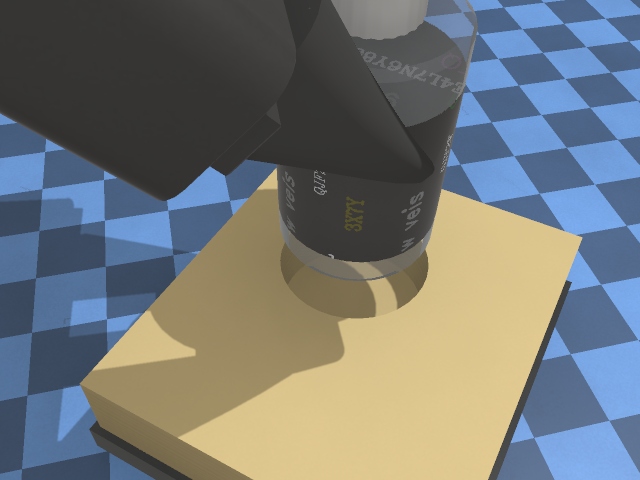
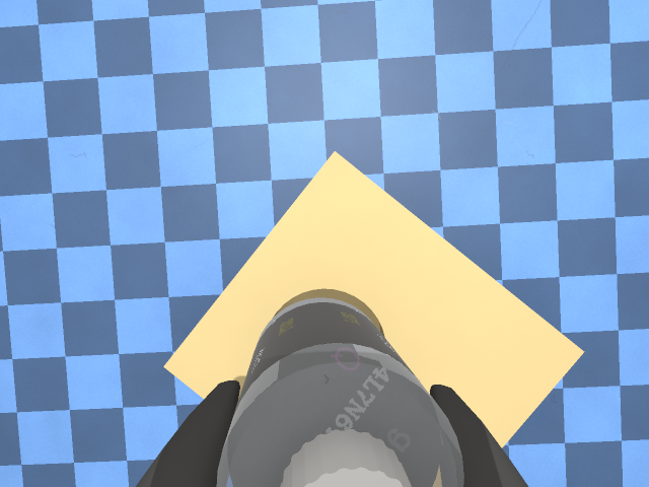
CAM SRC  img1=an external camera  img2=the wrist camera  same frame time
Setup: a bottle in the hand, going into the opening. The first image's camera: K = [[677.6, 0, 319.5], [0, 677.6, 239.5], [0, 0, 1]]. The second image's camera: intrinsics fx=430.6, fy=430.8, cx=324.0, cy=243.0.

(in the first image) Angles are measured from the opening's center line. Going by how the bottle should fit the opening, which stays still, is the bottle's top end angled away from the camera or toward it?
The top end is angled 5 degrees toward the camera.
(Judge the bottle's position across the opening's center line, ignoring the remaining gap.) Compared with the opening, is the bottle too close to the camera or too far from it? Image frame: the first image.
Too far
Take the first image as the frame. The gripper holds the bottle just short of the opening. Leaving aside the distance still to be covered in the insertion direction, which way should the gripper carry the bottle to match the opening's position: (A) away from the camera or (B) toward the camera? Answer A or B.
B
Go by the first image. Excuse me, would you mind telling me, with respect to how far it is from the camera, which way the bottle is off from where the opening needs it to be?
Too far from the camera
